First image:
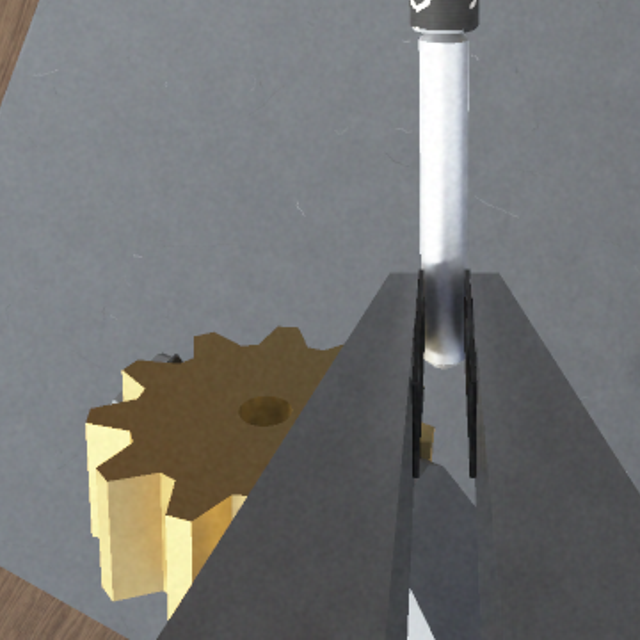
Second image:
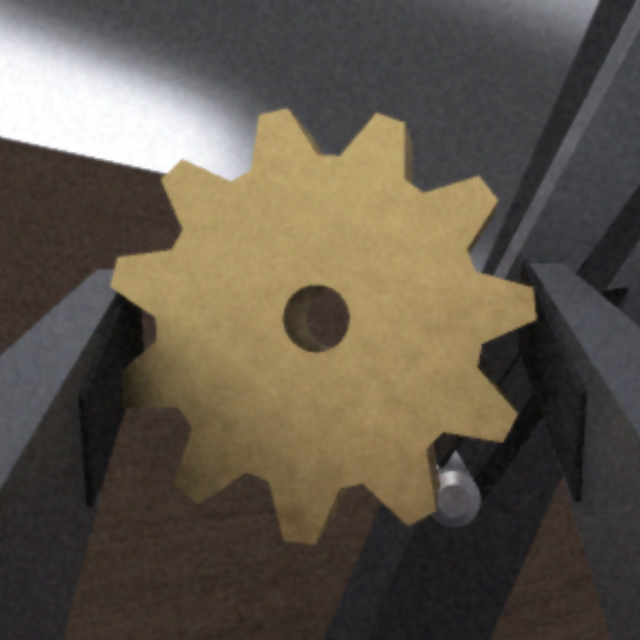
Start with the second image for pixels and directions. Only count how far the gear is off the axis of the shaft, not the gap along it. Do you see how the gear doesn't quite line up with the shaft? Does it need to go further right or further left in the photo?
It needs to go further right.
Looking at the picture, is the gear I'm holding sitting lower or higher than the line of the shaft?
higher
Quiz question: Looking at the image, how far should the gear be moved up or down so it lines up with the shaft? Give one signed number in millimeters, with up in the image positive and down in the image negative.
-24.5 mm
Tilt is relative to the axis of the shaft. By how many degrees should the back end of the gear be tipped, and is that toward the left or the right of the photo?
5°, toward the right.
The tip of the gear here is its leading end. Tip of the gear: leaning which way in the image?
Right
